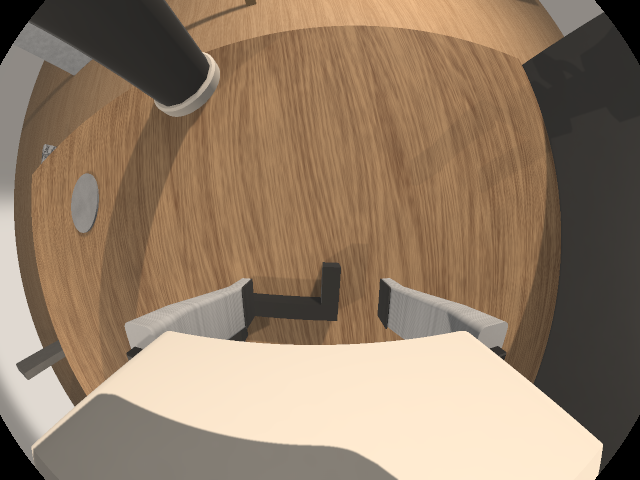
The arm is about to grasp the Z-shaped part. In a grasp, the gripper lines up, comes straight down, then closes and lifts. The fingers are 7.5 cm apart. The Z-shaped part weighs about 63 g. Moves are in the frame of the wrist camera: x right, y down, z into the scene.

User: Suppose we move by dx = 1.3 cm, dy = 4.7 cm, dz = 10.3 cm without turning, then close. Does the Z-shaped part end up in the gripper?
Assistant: No.

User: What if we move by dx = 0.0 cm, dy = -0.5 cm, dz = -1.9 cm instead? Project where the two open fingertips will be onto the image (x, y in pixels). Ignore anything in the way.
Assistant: [243, 296] and [388, 296]

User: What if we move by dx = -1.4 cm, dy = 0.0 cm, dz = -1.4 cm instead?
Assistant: [223, 302] and [360, 304]

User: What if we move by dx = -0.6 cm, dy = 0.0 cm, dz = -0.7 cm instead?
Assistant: [240, 300] and [371, 301]

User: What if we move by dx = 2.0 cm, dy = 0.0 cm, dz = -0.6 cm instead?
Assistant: [285, 301] and [413, 298]
